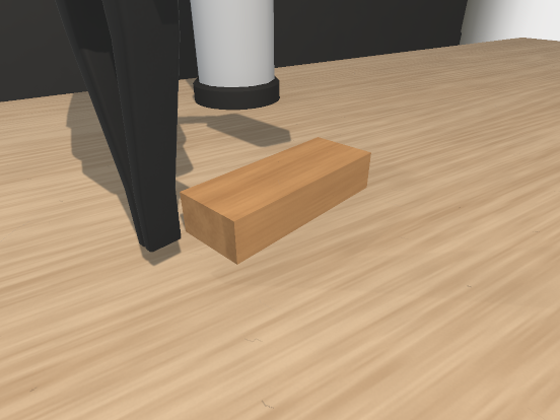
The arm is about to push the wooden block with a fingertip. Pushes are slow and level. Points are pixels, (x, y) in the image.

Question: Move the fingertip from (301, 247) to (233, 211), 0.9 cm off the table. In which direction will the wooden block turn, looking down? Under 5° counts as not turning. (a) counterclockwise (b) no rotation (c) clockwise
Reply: c
